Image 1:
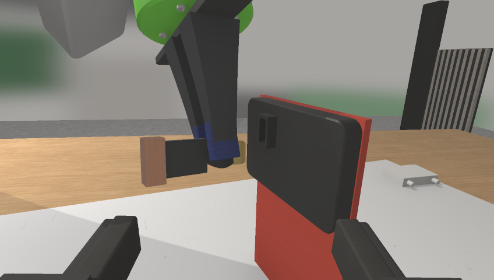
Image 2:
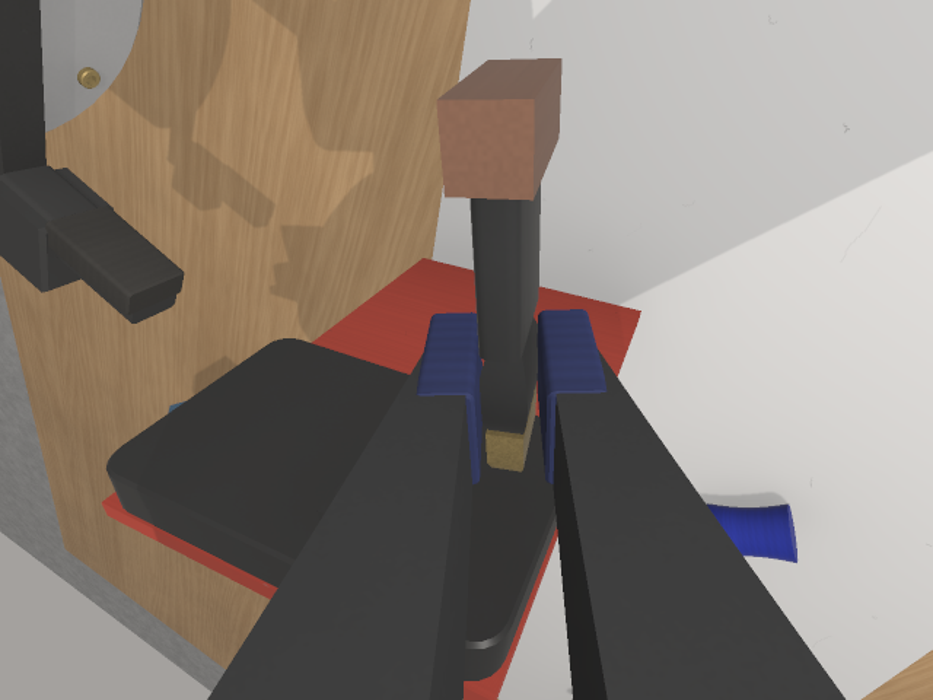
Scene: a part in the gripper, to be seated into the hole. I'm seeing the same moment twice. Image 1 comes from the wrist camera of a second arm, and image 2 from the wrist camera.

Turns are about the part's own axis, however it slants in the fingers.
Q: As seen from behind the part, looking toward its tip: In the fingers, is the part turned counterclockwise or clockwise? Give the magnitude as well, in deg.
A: Clockwise, 12 degrees

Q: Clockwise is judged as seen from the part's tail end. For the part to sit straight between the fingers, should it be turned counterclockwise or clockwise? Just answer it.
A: Counterclockwise

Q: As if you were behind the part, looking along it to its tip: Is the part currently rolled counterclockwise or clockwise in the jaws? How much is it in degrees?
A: Clockwise, 12 degrees

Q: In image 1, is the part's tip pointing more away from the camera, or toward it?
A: Away
